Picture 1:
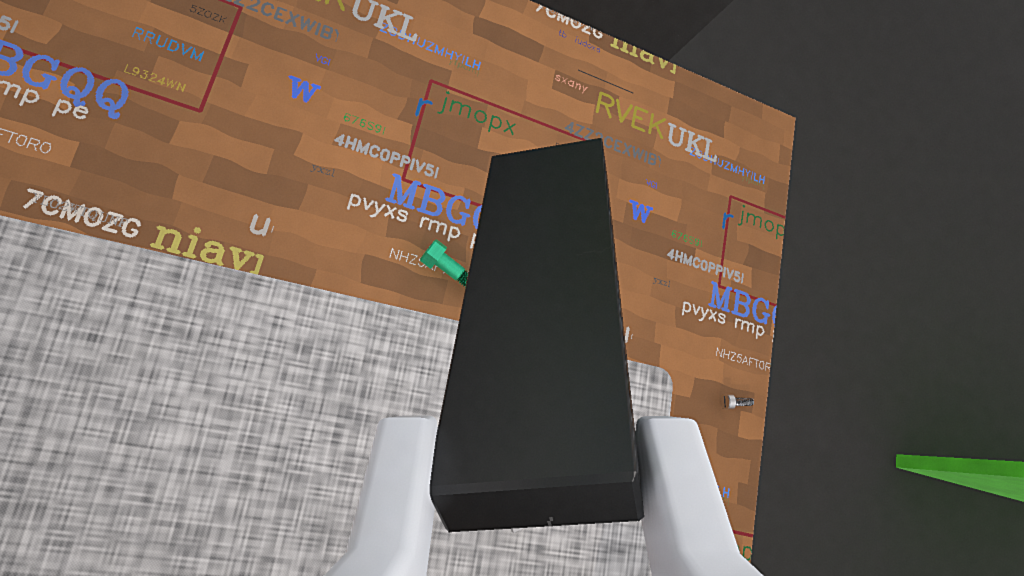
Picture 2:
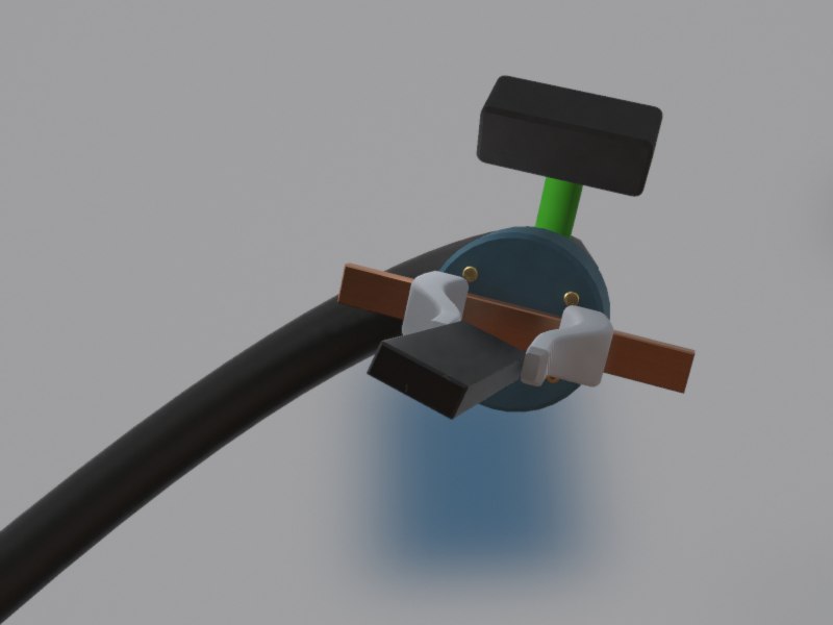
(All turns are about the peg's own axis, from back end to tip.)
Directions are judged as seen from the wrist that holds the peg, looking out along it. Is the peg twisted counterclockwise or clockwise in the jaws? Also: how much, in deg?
12° counterclockwise
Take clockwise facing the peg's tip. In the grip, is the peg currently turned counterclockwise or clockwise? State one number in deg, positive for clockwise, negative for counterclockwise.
+12
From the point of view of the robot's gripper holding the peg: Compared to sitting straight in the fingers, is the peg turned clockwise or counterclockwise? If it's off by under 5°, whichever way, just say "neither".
Counterclockwise
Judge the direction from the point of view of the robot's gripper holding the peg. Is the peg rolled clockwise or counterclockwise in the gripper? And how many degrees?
12° counterclockwise
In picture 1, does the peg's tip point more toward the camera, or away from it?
Away
